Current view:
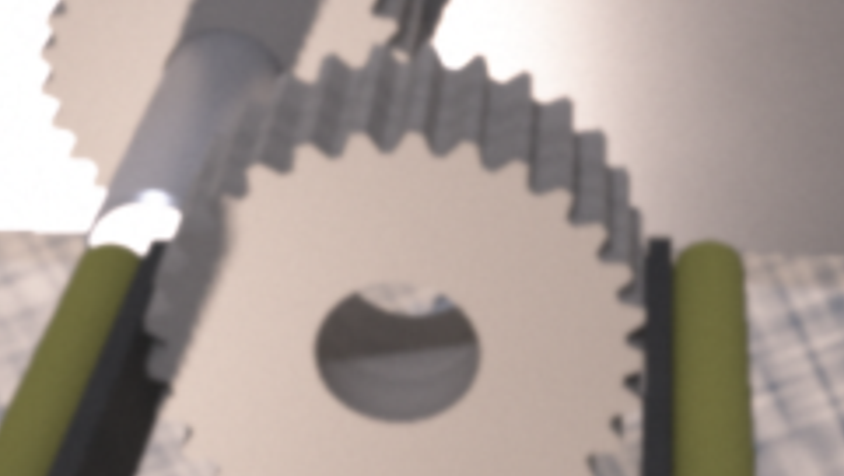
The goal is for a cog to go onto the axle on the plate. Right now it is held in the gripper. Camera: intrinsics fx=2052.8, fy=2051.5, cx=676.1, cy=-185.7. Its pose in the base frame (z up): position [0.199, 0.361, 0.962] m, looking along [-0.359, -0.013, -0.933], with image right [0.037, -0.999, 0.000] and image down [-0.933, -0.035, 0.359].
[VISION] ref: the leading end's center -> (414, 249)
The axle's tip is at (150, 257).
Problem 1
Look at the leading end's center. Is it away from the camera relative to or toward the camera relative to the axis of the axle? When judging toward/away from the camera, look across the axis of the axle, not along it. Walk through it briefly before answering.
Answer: Leading end at (414, 249), axle at (150, 257)
Gap along the axis ≈ 8.3 mm
Pushed straight on, it lands at (425, 196)
Its miss has a component of 136.2 px toward the camera
Scale that way ≈ 9.69 px/mm
Offset = 136.2 / 9.69 = 14.1 mm
So: Toward
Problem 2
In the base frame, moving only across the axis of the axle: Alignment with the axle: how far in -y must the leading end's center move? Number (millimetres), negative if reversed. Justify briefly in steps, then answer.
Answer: Move right ≈ -21.3 mm, along [-0.29, -0.96, 0.00]
Move away from the camera ≈ 14.1 mm, along [-0.96, 0.29, 0.00]
y: -21.3 × -0.96 + 14.1 × 0.29 = 24.5 mm
So: -24.5
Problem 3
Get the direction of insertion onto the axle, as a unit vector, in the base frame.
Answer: [0.00, 0.00, -1.00]
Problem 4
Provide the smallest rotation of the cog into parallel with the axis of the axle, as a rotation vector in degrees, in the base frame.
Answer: [-2, -1, 0]
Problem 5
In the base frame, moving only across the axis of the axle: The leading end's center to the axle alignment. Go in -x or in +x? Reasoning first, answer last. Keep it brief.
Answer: Move right ≈ -21.3 mm, along [-0.29, -0.96, 0.00]
Move away from the camera ≈ 14.1 mm, along [-0.96, 0.29, 0.00]
x: -21.3 × -0.29 + 14.1 × -0.96 = -7.4 mm
So: -x
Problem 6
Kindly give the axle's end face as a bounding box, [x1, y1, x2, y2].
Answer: [90, 206, 209, 307]
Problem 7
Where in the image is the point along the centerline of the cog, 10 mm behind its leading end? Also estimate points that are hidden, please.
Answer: (403, 318)
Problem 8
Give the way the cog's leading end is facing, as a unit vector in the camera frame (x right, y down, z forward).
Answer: [-0.03, -0.35, 0.94]
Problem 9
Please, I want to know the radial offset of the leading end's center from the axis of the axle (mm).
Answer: 25.5 mm
